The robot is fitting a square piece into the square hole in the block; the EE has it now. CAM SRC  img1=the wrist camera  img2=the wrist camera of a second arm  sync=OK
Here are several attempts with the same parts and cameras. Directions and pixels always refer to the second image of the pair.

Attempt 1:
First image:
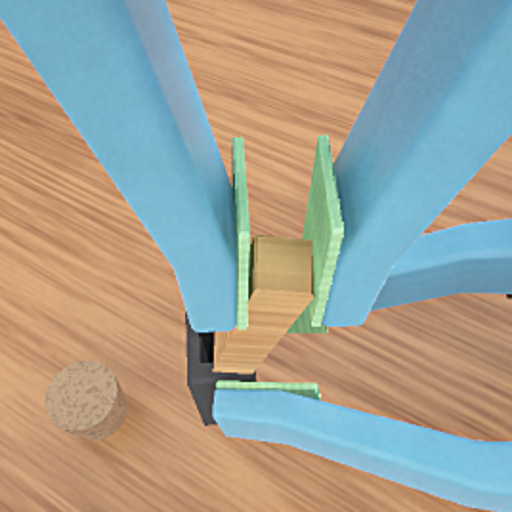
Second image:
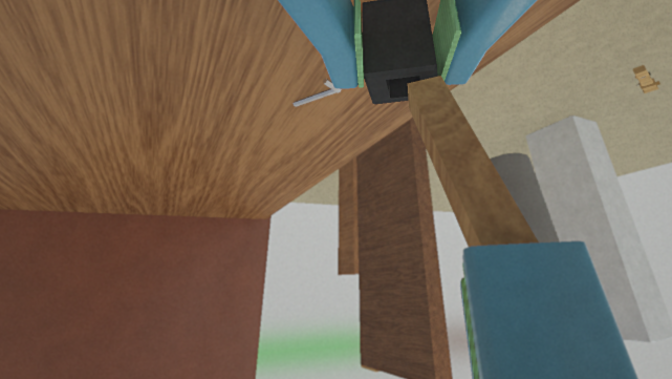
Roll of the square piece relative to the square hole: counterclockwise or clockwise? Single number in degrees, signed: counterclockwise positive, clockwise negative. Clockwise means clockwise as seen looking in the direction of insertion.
-5
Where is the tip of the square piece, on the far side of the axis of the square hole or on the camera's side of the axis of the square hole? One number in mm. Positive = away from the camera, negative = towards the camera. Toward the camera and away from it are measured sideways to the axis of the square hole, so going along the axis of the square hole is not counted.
-5
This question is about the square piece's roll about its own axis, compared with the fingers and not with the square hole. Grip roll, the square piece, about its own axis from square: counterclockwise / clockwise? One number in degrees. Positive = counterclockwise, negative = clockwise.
-5

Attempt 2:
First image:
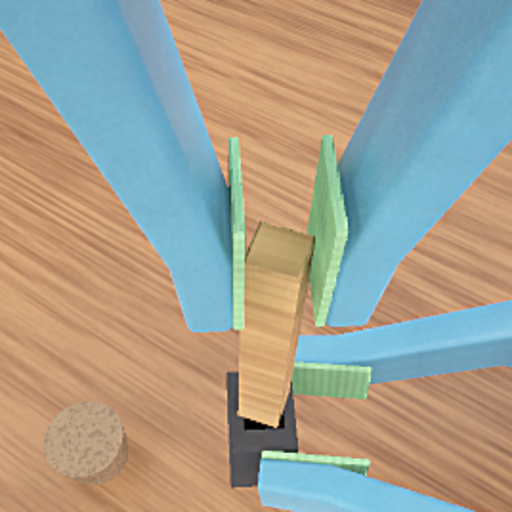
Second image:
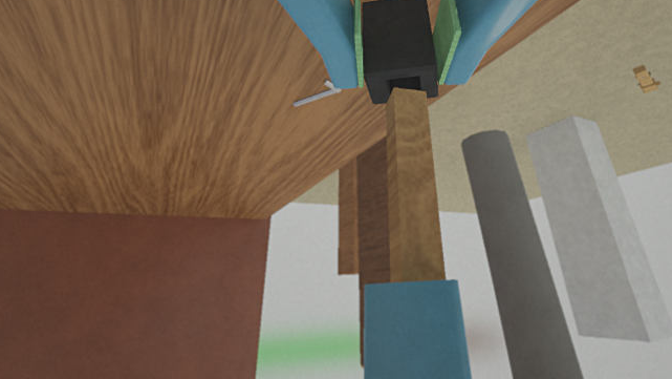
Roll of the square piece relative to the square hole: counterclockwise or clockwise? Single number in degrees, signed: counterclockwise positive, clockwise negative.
-22
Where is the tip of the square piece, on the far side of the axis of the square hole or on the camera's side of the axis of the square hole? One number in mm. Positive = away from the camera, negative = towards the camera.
0
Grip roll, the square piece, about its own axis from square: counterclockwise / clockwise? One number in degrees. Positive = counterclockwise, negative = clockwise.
-22

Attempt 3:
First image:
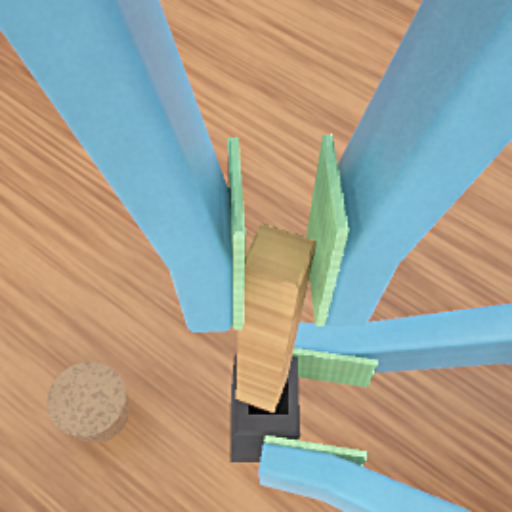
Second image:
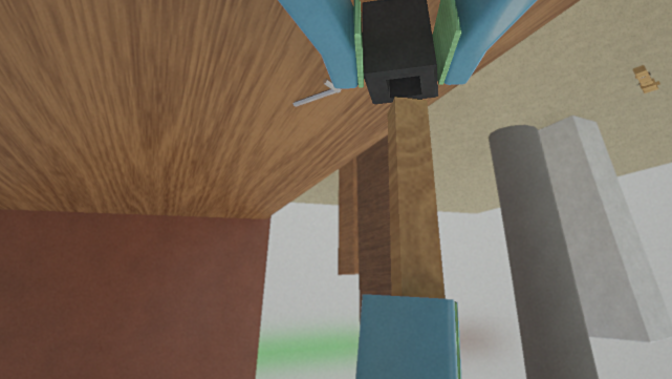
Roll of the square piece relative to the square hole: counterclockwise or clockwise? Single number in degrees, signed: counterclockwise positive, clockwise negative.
-21
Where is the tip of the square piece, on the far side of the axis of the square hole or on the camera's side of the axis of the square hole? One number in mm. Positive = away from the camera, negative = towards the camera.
+3
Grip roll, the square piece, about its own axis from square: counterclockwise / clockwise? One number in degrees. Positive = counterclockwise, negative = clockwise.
-24

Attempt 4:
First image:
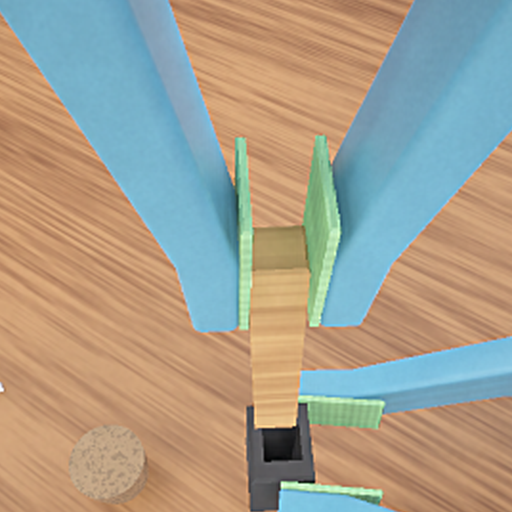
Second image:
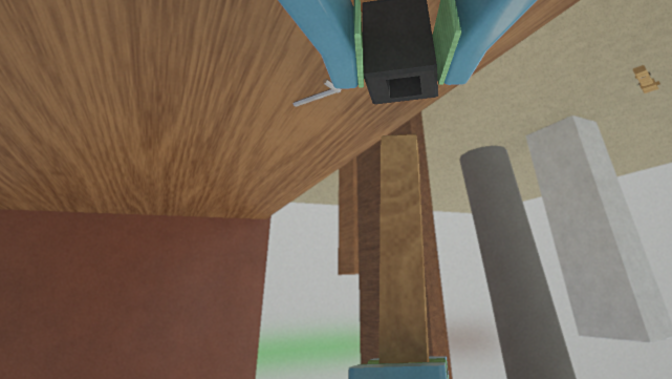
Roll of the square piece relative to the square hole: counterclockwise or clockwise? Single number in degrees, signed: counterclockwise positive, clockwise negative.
-1
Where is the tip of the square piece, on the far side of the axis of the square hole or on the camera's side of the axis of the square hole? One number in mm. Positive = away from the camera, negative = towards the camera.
+4
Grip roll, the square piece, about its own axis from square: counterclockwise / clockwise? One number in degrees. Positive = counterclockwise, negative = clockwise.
-1
